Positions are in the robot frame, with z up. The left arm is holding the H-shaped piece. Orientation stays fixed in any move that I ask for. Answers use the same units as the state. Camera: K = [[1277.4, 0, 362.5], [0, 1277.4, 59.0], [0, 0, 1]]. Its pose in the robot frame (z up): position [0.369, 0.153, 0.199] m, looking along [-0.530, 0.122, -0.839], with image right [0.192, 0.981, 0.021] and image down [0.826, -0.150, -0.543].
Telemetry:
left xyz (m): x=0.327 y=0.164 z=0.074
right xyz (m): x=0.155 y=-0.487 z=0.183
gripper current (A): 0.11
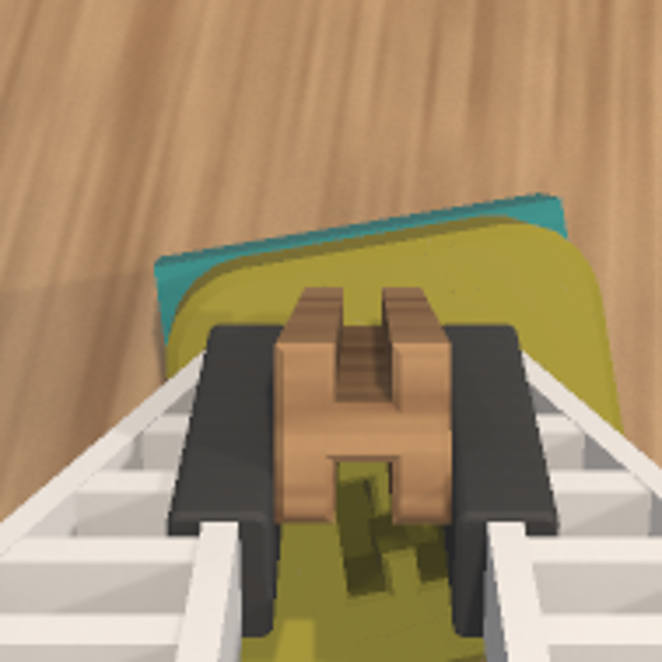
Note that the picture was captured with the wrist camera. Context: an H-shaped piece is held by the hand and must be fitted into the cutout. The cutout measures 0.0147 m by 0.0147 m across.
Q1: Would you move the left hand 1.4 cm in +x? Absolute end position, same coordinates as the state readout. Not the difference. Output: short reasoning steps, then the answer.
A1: Now at x=0.327 y=0.164 z=0.074
Move by x=0.014 y=0.000 z=0.000
x: 0.327 + 0.014 = 0.341
y: 0.164 + 0.000 = 0.164
z: 0.074 + 0.000 = 0.074
Final answer: x=0.341 y=0.164 z=0.074
